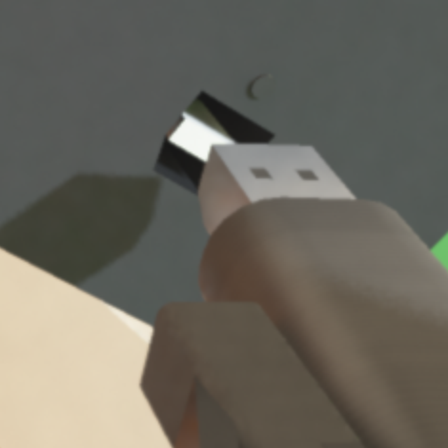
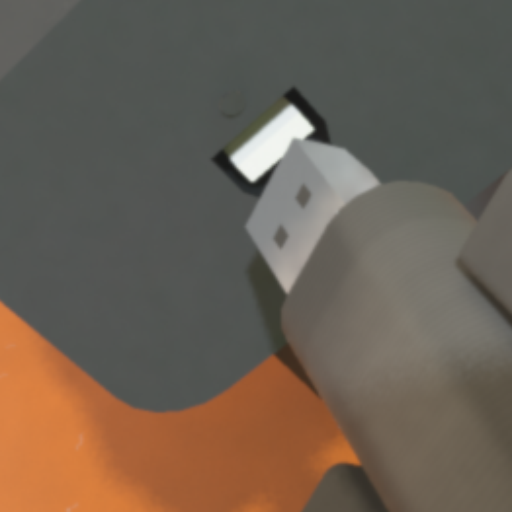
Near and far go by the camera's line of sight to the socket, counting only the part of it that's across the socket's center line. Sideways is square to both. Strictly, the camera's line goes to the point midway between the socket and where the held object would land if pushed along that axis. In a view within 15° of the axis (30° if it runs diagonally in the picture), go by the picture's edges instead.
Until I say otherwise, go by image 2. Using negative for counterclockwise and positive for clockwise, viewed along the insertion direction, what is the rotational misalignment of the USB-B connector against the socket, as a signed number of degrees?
-28°
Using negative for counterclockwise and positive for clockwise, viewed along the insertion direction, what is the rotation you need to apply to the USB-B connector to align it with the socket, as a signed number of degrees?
+28°
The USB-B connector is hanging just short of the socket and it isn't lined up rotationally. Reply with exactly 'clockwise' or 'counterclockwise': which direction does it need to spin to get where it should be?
clockwise
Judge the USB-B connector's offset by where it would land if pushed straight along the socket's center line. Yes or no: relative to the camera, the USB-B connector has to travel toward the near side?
No
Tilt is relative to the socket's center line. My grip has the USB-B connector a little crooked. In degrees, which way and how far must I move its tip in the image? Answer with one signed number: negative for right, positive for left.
2°
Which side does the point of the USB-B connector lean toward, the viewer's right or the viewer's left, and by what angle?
The viewer's right, 2°
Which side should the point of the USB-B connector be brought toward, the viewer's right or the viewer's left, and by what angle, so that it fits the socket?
The viewer's left, 2°
